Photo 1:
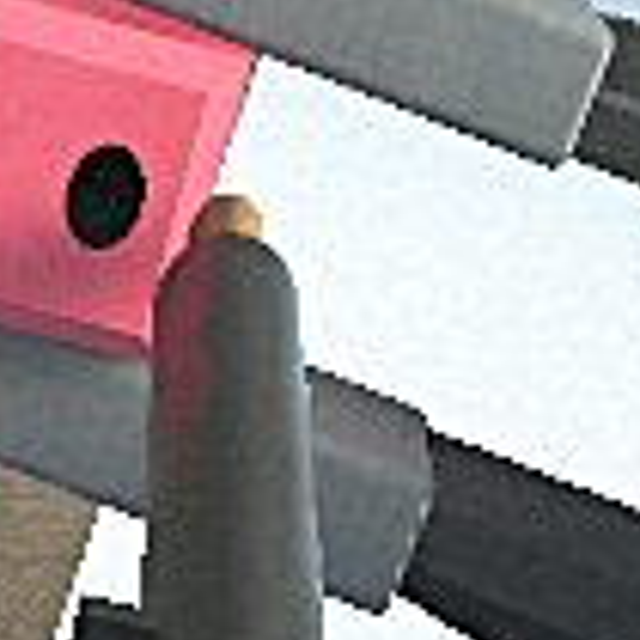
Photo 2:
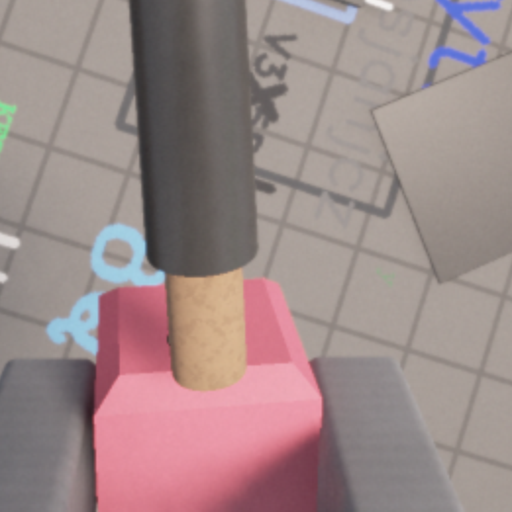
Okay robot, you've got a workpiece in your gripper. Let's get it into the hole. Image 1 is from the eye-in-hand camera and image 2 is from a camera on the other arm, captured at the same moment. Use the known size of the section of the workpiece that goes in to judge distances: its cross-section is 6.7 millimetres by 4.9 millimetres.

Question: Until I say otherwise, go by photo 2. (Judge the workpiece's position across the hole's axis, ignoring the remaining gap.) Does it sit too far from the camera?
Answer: No.
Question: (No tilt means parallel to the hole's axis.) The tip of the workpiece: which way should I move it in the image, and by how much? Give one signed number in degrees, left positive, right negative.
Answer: 3.1°
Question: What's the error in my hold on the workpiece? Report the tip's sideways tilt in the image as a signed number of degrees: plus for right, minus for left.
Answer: 3.1°
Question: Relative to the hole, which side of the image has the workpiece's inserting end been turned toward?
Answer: Right
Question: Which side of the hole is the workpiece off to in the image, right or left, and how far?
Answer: Right, 0.8 mm
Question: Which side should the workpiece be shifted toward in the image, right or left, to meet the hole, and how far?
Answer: Left, 0.8 mm
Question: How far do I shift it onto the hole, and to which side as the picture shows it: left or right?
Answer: 0.8 mm to the left
